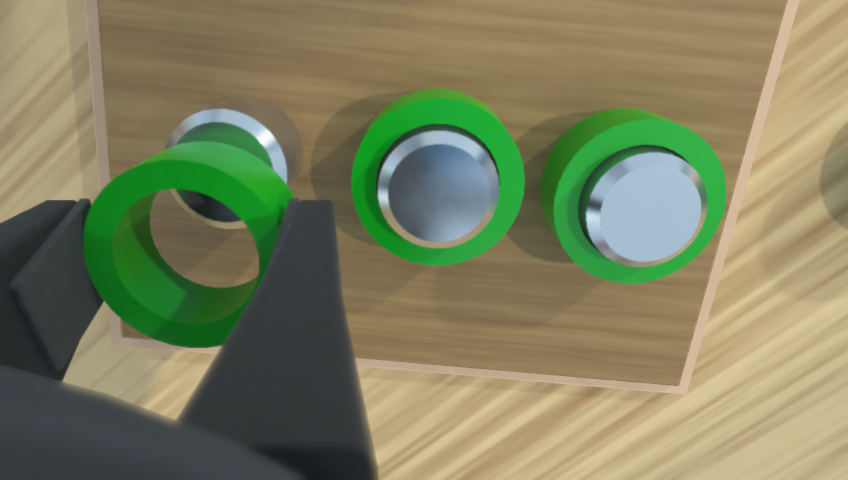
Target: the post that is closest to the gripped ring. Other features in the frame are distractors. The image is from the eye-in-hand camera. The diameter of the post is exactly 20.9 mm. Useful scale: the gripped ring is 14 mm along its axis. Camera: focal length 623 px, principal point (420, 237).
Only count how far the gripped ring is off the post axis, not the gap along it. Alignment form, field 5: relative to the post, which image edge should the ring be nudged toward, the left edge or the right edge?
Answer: Right edge
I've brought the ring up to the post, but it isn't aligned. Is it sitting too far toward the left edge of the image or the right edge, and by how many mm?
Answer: The left edge, 2.4 mm
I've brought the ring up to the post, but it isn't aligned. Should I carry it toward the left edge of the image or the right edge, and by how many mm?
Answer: The right edge, 2.4 mm
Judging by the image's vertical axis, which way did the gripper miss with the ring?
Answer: Down
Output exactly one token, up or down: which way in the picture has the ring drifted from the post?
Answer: down
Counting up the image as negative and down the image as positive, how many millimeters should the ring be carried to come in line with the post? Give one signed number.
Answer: -9.8 mm
